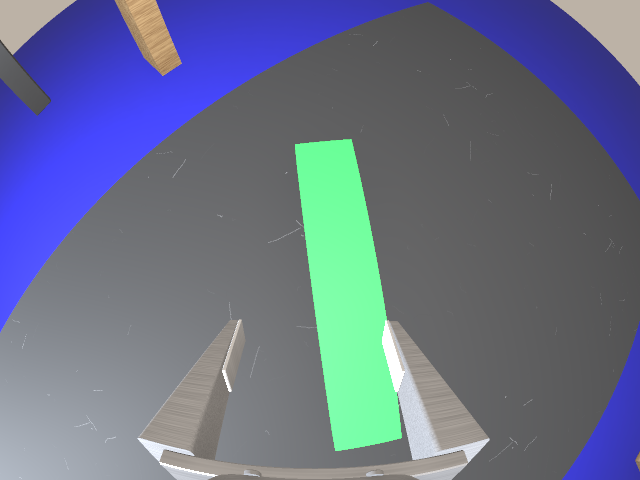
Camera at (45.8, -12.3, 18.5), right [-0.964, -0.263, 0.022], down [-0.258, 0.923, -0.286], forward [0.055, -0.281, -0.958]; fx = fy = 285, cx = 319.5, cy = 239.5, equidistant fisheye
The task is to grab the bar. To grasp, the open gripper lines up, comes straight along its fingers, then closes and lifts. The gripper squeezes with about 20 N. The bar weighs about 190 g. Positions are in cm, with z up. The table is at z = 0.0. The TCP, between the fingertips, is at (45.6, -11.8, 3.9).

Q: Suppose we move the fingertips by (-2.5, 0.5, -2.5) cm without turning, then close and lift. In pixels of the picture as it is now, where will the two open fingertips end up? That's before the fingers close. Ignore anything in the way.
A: (291, 349) and (409, 346)

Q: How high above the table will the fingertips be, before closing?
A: 1.4 cm

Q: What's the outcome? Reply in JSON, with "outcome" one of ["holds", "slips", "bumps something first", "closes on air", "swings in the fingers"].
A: {"outcome": "holds"}

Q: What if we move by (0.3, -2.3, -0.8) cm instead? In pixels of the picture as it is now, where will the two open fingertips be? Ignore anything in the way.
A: (254, 288) and (384, 289)

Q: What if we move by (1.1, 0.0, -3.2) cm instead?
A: (239, 323) and (353, 325)

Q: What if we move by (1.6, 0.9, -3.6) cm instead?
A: (230, 334) and (342, 337)
